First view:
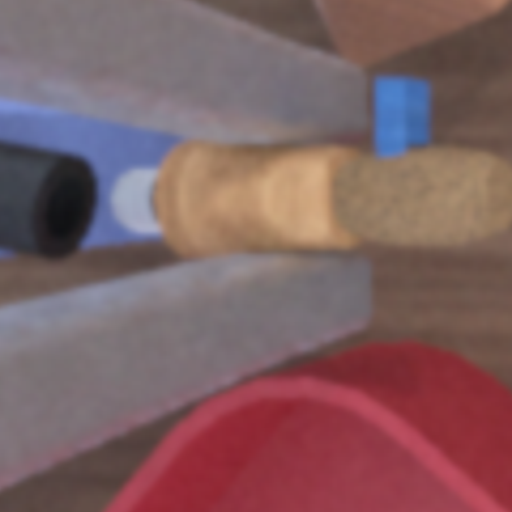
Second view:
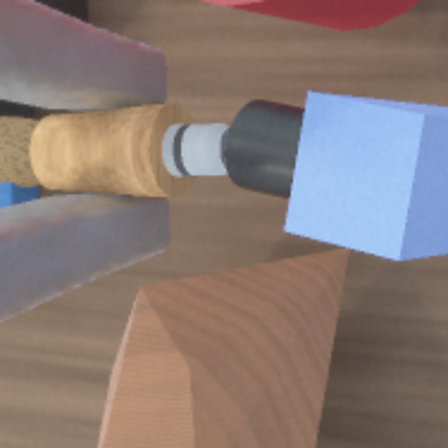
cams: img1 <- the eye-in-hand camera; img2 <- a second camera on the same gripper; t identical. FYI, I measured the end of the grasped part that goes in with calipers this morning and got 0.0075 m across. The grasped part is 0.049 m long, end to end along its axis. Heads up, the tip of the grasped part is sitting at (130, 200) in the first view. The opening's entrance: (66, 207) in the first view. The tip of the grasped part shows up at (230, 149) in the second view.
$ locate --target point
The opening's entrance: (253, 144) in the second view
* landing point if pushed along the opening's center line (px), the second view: (264, 157)
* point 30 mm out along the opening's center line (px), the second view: (91, 107)

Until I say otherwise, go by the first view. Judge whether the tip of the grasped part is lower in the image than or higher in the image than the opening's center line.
higher

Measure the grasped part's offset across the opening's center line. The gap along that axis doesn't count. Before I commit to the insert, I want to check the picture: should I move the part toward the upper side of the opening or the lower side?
Move it toward the lower side in the picture.

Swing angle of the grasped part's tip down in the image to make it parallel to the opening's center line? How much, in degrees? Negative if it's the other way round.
-10
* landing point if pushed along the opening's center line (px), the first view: (83, 191)
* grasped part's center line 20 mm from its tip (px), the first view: (277, 198)
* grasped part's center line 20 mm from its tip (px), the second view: (109, 151)
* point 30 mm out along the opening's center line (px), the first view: (306, 255)

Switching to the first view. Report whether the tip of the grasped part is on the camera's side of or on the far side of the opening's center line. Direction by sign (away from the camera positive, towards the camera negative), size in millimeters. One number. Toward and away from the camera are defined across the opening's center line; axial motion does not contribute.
2.7

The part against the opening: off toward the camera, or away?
away
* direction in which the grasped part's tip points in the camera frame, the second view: [0.96, -0.01, -0.27]

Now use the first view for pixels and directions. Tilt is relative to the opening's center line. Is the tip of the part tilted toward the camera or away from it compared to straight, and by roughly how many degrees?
Away from the camera, 10°

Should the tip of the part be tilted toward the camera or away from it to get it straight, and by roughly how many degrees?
Toward the camera, 10°
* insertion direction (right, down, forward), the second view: [0.89, 0.19, -0.41]

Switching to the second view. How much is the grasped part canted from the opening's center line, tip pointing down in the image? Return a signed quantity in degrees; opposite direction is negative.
-13

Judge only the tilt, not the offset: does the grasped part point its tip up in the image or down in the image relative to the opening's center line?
up
